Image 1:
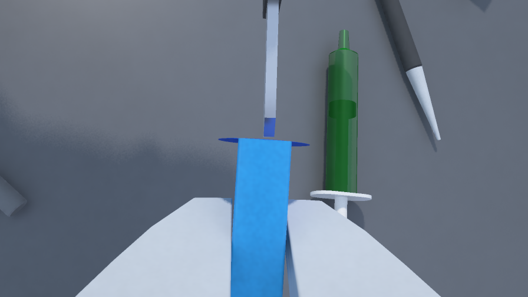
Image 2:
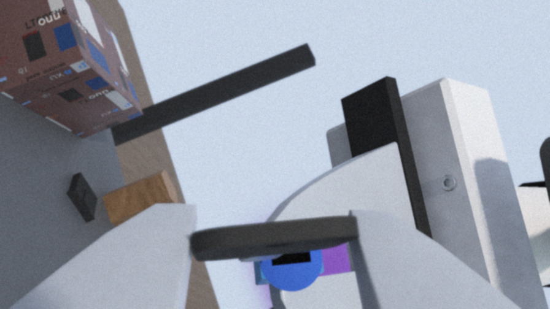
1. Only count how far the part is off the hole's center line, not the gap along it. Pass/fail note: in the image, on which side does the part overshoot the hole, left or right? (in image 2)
Left
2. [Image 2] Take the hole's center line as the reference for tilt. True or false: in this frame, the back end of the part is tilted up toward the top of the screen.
False
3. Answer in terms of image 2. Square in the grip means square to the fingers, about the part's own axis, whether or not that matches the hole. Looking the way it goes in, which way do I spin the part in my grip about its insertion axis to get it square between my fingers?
Clockwise
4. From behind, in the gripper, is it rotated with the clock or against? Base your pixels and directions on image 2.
against
